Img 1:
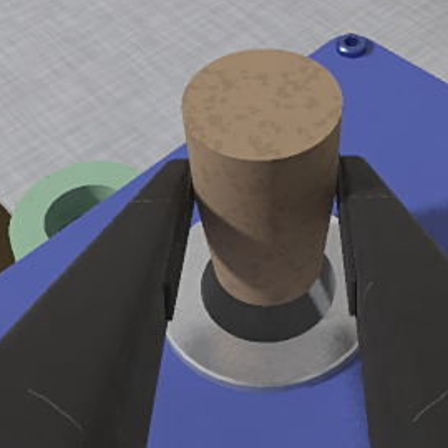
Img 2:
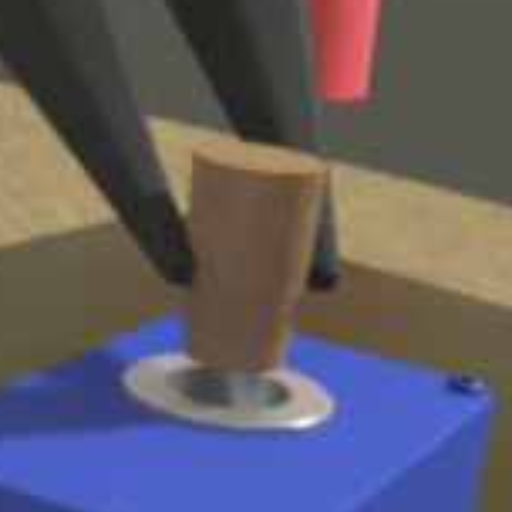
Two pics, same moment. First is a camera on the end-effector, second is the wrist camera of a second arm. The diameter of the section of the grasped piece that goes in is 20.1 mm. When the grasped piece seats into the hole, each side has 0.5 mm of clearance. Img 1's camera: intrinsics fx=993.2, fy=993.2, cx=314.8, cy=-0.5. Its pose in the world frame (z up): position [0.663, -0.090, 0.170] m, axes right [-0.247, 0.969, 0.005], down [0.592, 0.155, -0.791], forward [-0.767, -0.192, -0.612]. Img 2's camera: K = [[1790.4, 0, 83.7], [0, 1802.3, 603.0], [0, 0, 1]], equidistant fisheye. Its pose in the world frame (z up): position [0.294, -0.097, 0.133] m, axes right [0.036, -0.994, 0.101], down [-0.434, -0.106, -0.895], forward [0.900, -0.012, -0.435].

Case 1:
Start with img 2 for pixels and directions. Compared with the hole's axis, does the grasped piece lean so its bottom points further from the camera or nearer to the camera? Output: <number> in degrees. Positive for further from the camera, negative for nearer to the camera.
0
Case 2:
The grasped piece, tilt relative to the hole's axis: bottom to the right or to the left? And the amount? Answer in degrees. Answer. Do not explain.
0 degrees
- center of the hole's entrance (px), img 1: (268, 283)
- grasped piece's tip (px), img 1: (268, 259)
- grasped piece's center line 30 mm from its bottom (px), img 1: (262, 118)
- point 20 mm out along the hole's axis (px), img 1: (265, 197)
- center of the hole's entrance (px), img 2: (229, 387)
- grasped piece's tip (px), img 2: (233, 356)
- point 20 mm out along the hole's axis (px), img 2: (245, 269)
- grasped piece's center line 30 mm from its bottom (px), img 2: (257, 177)
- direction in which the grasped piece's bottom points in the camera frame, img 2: [-0.10, 0.89, 0.44]
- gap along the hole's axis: 5 mm
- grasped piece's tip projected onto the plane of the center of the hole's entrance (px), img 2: (229, 387)
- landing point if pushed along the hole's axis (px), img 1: (269, 281)
